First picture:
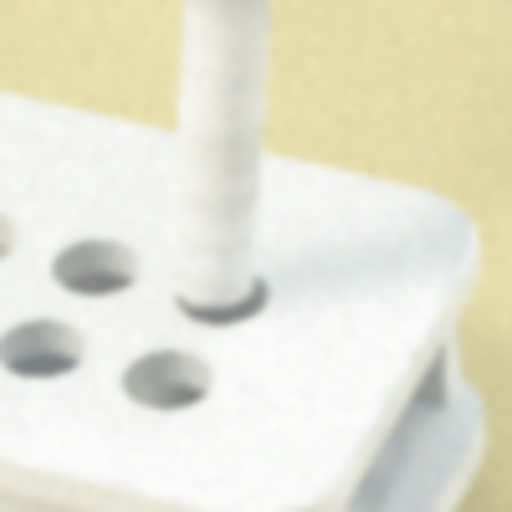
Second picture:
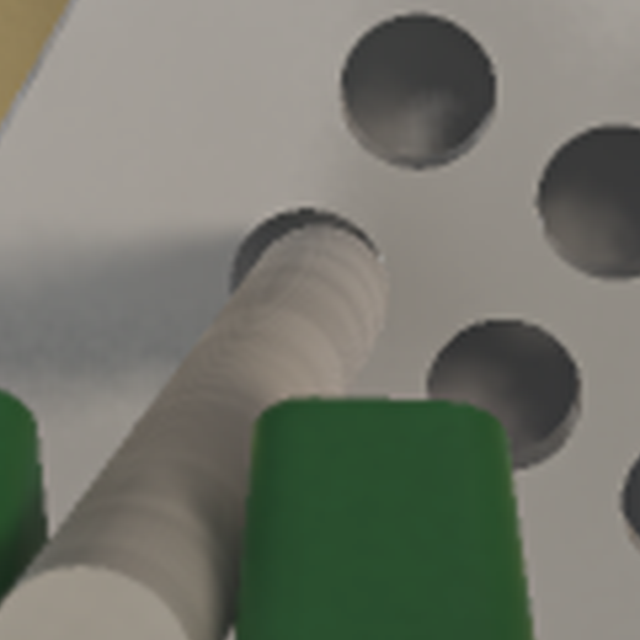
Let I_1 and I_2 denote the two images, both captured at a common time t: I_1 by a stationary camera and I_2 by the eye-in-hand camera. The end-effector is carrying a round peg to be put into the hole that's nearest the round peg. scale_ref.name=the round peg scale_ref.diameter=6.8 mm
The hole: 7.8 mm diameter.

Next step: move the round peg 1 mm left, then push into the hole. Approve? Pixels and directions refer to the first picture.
No. That move goes the wrong way. Swing the round peg's back end 5 degrees left, pivoting on its tip. Shift the round peg 1 mm right. Then guide it straight in.
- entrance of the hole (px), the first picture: [222, 296]
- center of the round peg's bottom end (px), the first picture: [212, 279]
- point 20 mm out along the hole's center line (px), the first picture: [211, 101]
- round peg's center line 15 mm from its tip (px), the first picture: [221, 131]
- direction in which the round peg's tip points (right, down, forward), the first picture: [-0.02, 0.86, 0.52]
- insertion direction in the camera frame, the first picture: [0.07, 0.85, 0.53]
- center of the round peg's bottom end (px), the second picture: [320, 294]
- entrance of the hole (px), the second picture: [307, 285]
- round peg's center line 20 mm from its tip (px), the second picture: [254, 401]
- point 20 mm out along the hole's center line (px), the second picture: [284, 387]
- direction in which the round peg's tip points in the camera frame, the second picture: [0.15, -0.10, 0.98]
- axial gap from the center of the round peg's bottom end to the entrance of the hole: 2 mm
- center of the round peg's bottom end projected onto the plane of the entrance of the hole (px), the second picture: [322, 286]
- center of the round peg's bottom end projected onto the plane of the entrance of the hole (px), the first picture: [213, 297]
